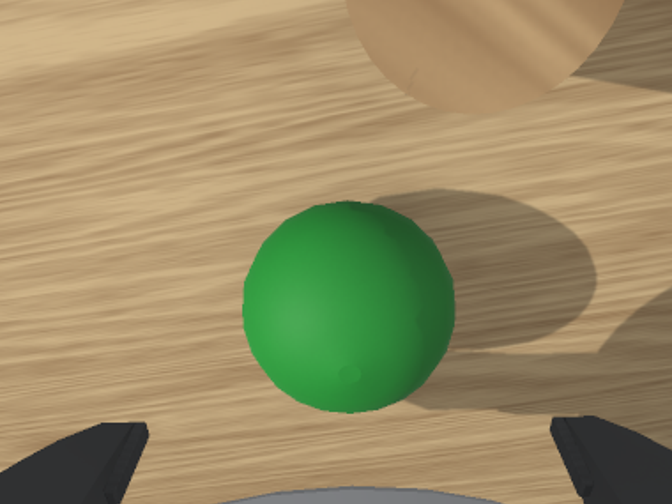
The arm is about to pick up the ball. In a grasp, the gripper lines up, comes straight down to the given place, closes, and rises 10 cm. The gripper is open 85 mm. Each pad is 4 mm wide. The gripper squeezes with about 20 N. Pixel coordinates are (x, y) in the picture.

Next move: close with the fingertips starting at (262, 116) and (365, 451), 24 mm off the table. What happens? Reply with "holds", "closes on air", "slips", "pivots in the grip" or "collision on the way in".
holds
